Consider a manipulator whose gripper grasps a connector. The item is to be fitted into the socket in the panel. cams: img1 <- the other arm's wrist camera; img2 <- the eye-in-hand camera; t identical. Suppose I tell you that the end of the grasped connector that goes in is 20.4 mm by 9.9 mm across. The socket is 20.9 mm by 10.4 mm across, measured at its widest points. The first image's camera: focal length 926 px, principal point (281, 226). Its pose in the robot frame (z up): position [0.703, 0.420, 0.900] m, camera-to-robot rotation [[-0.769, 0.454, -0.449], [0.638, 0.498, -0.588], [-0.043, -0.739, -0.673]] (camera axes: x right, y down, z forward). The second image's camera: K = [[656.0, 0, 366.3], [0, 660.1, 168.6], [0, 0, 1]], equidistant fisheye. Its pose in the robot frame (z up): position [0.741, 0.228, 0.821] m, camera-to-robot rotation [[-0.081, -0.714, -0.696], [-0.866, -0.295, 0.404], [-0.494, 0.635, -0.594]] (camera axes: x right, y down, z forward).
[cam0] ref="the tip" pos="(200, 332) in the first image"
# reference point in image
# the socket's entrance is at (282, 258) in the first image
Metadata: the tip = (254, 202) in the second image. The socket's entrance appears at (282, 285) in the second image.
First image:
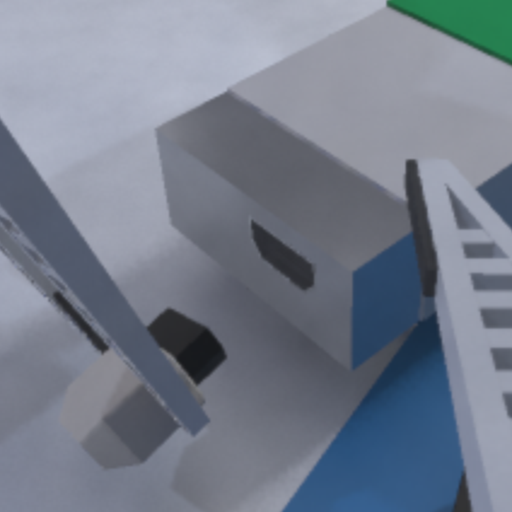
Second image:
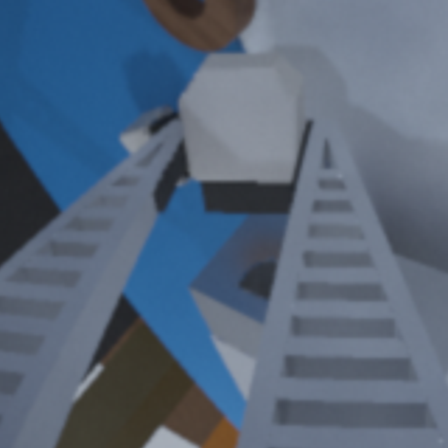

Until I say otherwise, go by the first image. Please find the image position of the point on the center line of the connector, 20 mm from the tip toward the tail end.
(129, 399)
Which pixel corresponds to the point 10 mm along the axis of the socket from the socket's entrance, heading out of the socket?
(248, 280)
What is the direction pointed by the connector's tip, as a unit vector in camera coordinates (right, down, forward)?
[0.70, -0.65, 0.31]
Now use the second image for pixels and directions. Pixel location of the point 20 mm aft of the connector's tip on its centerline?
(245, 120)
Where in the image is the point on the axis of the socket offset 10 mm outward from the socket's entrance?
(274, 259)
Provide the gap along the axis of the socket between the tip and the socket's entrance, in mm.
26
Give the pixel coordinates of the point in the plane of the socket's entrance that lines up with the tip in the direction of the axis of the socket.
(278, 274)
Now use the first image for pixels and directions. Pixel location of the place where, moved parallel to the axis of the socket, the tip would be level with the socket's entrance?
(291, 272)
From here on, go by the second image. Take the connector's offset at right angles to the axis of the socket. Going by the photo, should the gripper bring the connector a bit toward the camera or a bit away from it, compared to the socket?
A bit toward the camera, 4 mm.
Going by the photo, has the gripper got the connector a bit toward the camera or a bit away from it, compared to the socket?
A bit away from the camera, 4 mm.
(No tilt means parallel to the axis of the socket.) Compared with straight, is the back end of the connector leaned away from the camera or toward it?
Away from the camera
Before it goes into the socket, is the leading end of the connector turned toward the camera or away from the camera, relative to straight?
toward
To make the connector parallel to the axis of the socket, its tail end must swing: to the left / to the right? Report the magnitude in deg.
9 degrees left
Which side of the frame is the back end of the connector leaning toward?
Right
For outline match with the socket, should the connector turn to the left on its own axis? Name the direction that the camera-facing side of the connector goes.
Yes
